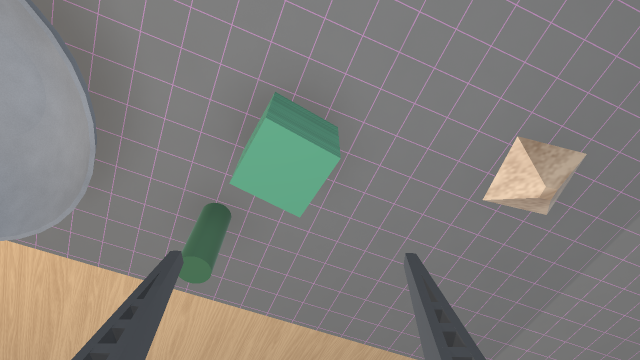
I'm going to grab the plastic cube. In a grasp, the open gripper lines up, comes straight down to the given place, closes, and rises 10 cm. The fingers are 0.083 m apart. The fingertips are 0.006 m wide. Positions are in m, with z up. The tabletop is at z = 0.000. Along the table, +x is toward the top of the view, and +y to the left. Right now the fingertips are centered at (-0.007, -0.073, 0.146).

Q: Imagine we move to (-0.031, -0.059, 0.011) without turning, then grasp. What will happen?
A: It's held firmly, and lifts cleanly.
